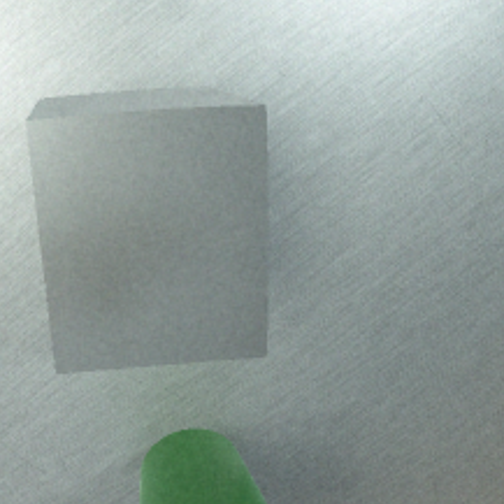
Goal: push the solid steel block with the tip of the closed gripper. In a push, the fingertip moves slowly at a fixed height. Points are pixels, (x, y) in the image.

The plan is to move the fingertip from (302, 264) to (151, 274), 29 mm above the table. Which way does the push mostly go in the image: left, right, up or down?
left

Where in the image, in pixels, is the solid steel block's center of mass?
(141, 209)

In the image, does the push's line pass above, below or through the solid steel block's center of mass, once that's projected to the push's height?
Below it

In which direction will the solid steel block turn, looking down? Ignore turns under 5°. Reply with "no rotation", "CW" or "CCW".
CW
